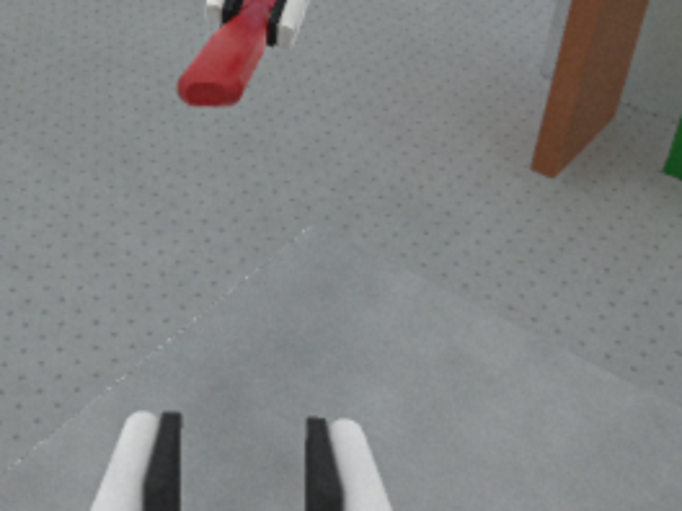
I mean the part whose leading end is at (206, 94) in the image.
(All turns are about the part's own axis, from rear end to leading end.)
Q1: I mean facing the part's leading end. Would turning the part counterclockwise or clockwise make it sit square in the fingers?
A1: Clockwise
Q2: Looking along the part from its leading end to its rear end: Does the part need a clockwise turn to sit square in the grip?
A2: Yes
